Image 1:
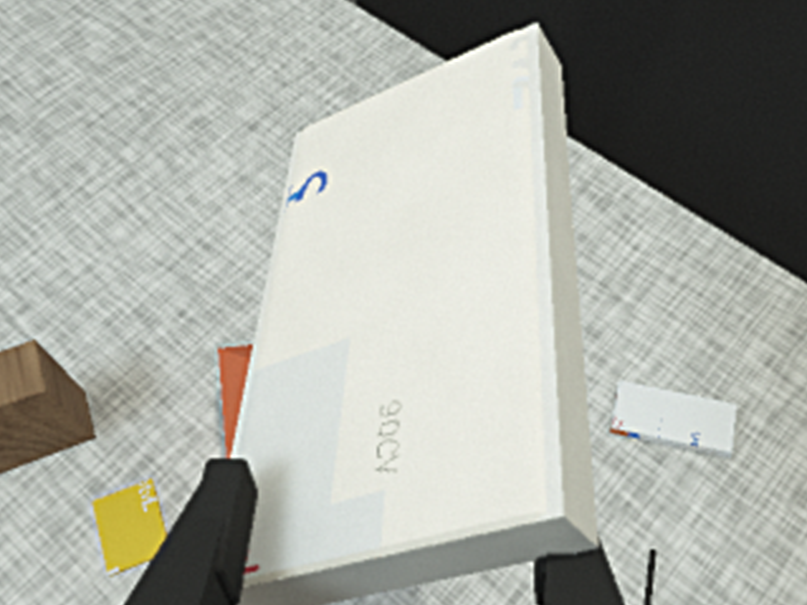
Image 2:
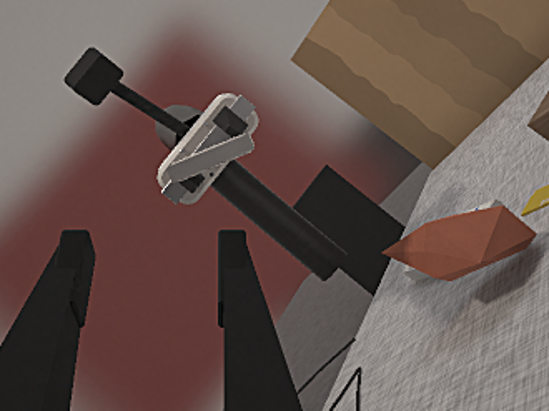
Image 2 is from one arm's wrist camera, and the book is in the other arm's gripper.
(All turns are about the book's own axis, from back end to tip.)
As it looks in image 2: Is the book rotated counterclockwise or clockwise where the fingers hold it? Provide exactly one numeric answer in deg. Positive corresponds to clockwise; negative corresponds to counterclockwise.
28
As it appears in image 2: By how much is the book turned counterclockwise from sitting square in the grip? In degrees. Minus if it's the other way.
-28
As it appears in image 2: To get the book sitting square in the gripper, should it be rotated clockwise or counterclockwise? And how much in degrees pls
28° counterclockwise
